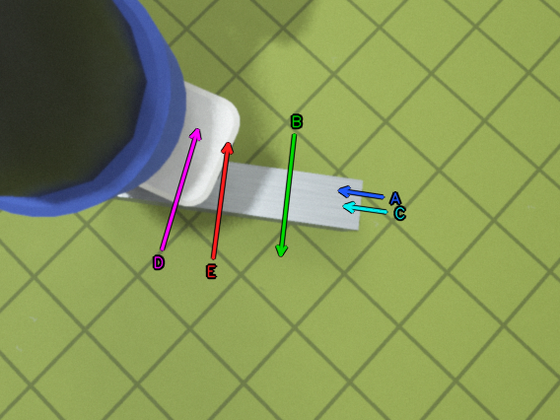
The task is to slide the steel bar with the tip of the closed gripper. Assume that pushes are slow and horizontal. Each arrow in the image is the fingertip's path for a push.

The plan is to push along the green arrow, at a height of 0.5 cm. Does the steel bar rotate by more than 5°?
Yes.
